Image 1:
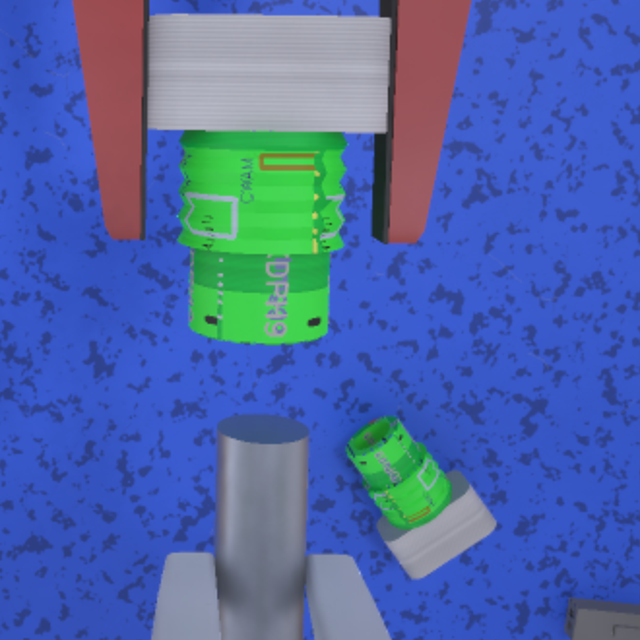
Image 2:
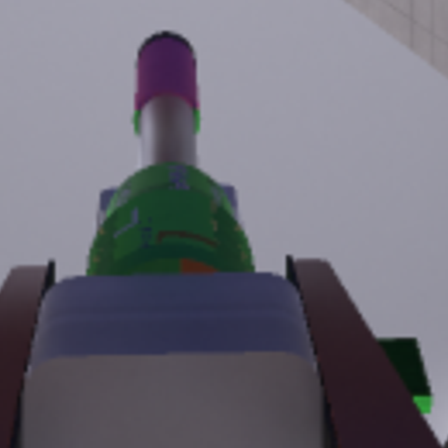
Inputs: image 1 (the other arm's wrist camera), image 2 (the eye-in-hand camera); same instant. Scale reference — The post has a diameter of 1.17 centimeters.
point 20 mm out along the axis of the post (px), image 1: (266, 272)
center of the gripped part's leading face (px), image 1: (257, 328)
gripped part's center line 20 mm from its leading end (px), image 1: (261, 182)
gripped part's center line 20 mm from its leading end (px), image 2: (171, 307)
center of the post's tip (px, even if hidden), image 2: (168, 256)
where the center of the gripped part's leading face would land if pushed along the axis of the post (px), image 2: (169, 190)

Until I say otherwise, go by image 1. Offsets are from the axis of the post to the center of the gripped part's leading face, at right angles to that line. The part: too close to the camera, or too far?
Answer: Too far
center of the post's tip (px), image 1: (262, 428)
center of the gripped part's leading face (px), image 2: (169, 224)

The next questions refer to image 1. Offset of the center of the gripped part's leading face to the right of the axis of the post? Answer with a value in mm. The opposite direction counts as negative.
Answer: -1

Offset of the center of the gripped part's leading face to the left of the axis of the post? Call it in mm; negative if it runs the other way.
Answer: 1
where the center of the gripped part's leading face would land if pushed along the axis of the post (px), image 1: (255, 403)
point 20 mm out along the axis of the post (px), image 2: (169, 336)
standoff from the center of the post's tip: 10 mm
